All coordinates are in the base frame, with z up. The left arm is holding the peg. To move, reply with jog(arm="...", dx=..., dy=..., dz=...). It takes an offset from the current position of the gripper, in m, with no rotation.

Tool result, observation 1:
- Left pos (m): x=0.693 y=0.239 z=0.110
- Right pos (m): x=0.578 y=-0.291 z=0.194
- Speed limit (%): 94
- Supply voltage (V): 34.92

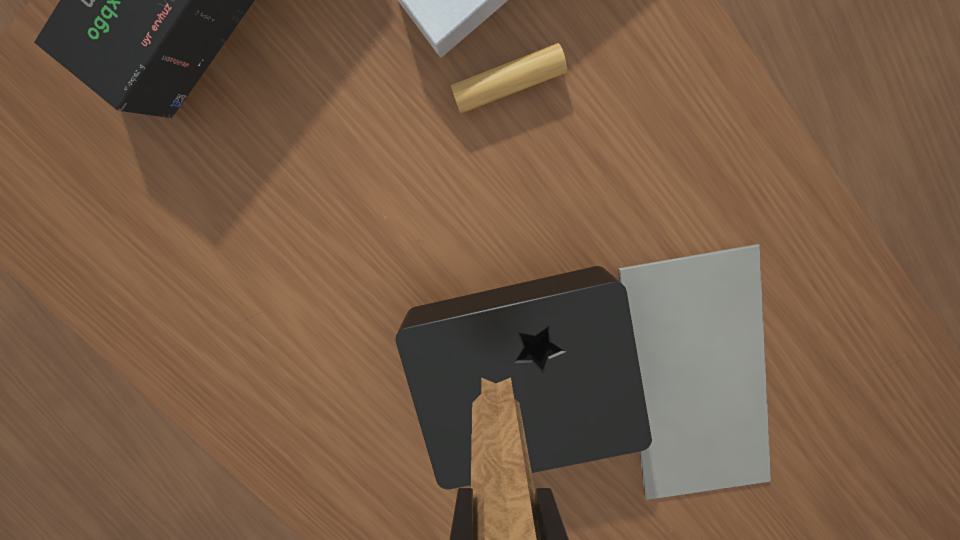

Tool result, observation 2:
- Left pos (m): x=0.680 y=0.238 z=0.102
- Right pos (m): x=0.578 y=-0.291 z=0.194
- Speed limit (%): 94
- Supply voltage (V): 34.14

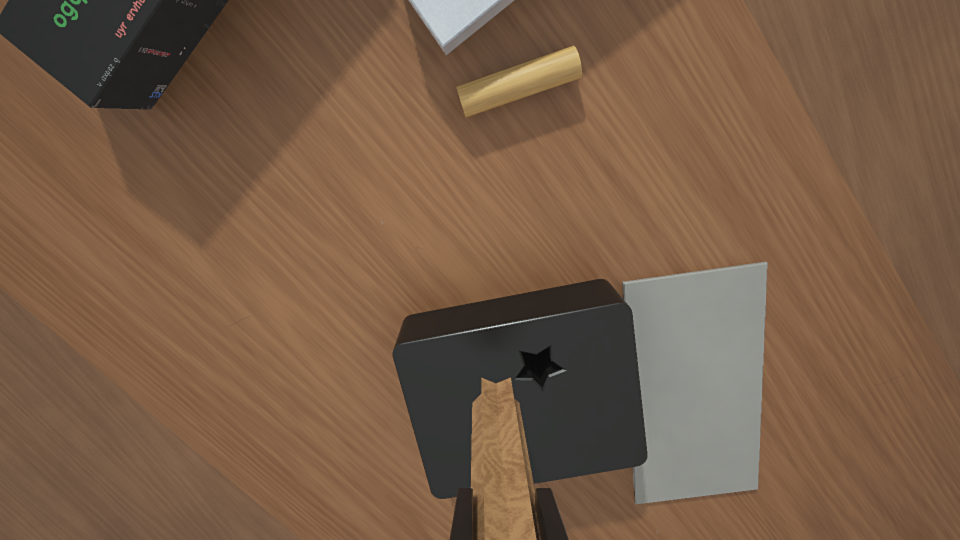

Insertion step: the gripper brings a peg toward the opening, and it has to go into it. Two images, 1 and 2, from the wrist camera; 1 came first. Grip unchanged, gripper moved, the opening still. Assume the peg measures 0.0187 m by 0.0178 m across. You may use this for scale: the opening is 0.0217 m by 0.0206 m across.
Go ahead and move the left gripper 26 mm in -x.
jog(arm="left", dx=-0.026, dy=0.000, dz=0.000)

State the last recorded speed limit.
94%

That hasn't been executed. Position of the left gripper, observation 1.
x=0.693 y=0.239 z=0.110
